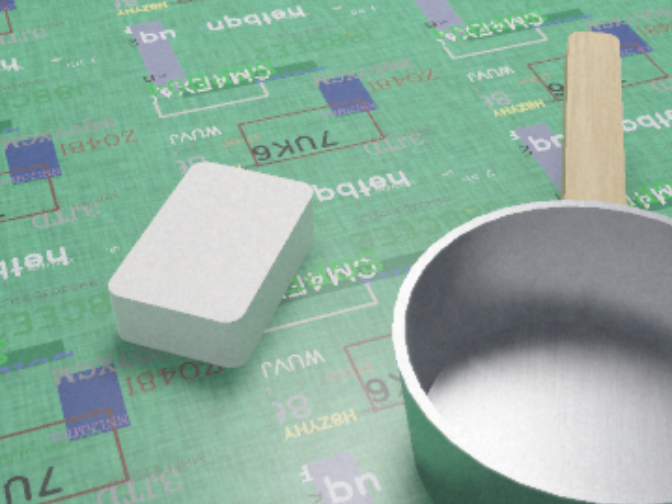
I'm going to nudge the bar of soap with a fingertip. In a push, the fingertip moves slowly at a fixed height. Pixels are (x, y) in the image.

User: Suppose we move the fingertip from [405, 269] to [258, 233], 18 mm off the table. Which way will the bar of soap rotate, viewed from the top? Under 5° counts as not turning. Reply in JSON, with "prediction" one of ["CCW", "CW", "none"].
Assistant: {"prediction": "CCW"}
